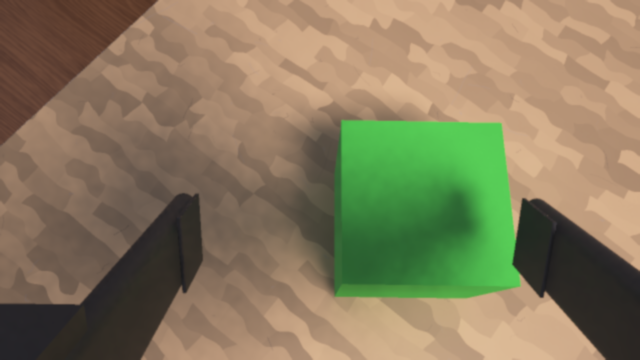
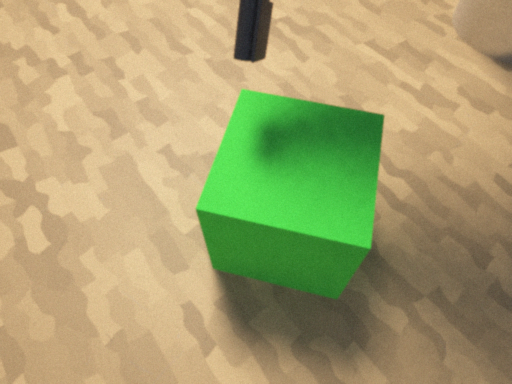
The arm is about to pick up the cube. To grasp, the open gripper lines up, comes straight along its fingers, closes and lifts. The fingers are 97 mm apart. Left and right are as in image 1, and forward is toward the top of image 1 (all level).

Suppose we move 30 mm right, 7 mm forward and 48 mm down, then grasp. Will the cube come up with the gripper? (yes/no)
yes
